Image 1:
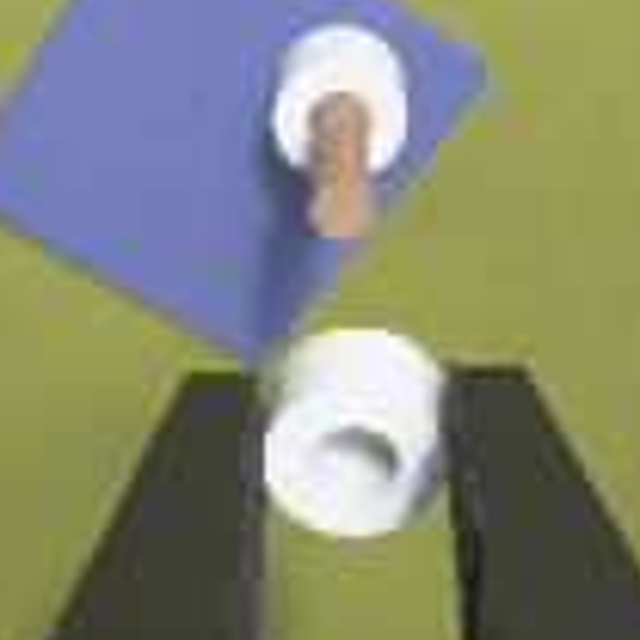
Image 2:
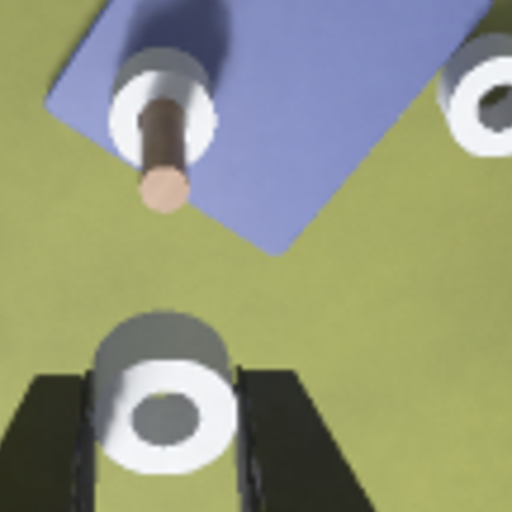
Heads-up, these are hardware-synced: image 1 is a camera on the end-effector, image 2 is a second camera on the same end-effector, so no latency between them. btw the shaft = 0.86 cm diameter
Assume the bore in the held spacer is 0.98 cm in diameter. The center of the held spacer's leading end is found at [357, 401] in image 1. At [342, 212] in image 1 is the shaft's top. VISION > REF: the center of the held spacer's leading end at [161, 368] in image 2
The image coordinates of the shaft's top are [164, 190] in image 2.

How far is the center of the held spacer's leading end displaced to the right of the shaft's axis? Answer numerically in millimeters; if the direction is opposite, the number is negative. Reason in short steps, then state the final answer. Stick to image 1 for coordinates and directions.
Leading end at [357, 401], shaft at [342, 212]
Gap along the axis ≈ 51.1 mm
Pushed straight on, it lands at [351, 191]
Its miss has a component of 10.1 px to the right
Scale that way ≈ 7.18 px/mm
Offset = 10.1 / 7.18 = 1.4 mm
=> 1.4

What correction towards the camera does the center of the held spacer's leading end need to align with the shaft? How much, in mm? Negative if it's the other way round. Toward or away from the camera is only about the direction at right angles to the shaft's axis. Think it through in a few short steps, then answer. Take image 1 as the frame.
Image 1: leading end at [357, 401], shaft at [342, 212]
Image 2: leading end at [161, 368], shaft at [164, 190]
Let g be the gap along the axis, d the offset away from image 1's camera, and s the offset to the right in image 1
s ≈ 1.4 mm
In image 1 it looks 21.6 mm out along the axis: 0.48 g + 0.88 d - 0.01 s = 21.6
In image 2 it looks 25.5 mm out along the axis: 0.44 g - 0.9 d - 0.01 s = 25.5
Solving: g = 51.2 mm, d = -3.3 mm
=> -3.3
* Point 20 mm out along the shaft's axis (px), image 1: [343, 286]
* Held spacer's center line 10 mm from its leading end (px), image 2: [164, 409]
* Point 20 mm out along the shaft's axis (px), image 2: [166, 245]
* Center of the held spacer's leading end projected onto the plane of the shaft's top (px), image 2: [157, 207]
